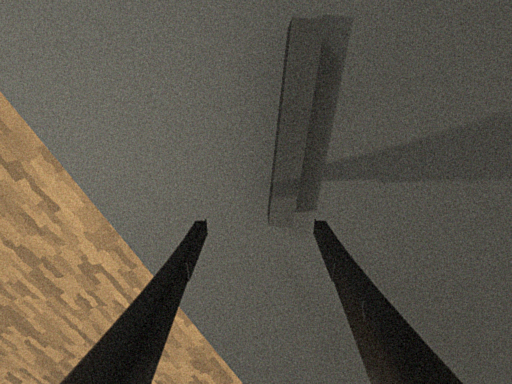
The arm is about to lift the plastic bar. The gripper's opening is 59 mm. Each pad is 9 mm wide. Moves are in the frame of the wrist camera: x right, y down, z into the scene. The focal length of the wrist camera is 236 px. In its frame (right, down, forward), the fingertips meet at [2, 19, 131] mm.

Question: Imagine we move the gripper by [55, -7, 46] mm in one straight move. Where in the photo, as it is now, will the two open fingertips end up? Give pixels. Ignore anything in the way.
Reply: [293, 208] and [373, 208]

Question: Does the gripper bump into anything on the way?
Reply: Yes.
